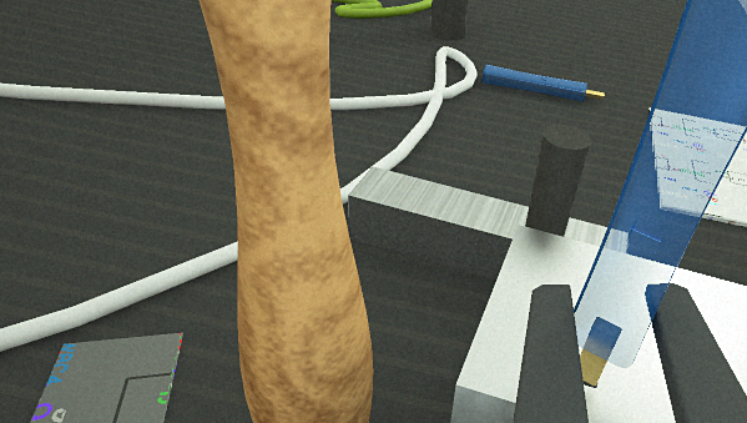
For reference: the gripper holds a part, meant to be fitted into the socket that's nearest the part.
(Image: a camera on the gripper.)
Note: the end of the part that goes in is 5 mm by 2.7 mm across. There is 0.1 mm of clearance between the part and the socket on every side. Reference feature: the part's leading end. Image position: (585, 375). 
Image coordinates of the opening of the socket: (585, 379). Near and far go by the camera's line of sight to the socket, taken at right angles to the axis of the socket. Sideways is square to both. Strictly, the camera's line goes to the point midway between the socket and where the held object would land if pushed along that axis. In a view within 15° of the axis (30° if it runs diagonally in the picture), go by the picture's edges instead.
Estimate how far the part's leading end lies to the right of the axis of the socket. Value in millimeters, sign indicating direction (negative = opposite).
-0.1
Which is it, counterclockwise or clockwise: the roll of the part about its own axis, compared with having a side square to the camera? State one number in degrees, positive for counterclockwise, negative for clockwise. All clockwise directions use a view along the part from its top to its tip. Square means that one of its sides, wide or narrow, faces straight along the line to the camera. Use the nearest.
-3
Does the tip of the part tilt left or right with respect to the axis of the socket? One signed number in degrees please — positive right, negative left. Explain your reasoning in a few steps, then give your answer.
Tip at (585, 375)
50 mm back along its center line: (677, 166)
If it were straight, that would be at (666, 160)
The difference has a component of 12.2 px right
At about 7.34 px/mm, that's 12.2 / 7.34 = 1.7 mm
Its top leans asin(1.7 / 50) = 2° that way, so its tip points left
Answer: -2
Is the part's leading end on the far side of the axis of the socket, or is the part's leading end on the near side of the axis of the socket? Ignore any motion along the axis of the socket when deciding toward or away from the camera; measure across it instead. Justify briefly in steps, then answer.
Tip at (585, 375), socket at (585, 379)
Gap along the axis ≈ 2.8 mm
Pushed straight in, it lands at (582, 384)
Its miss has a component of 5.9 px to the near side
Scale that way ≈ 3.97 px/mm
Offset = 5.9 / 3.97 = 1.5 mm
Answer: Near side
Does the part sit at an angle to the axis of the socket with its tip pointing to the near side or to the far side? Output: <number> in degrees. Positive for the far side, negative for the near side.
1
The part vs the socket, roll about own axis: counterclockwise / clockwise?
Clockwise
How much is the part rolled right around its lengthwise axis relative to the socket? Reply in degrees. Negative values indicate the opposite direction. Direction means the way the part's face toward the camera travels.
-14
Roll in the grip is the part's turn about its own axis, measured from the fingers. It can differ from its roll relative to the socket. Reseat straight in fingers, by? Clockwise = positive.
-29°
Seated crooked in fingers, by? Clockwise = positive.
+29°
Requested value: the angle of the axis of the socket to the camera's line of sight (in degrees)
39
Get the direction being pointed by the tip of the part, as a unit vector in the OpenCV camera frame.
[-0.16, 0.76, 0.63]
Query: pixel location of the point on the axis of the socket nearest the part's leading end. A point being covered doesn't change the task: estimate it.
(588, 370)
